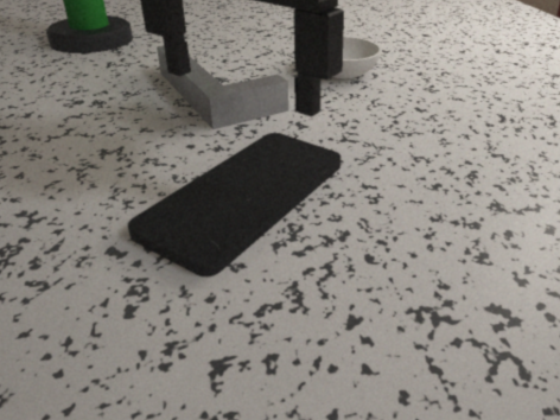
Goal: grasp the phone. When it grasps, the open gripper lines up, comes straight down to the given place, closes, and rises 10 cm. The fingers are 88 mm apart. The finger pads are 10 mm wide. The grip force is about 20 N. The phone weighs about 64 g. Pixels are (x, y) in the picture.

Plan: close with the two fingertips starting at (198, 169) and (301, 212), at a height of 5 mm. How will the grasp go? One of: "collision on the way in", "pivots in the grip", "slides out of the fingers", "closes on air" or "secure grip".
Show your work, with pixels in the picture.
Way in: clear.
The fingers overlap it by 3 mm from their tips.
Width at the pads: 67 mm
Once gripped, the pads press on it head-on.
Weight: about 64 g
Center of mass: (247, 190), 1 mm horizontally from the middle of where it's gripped
The pads can hold that.
Answer: secure grip
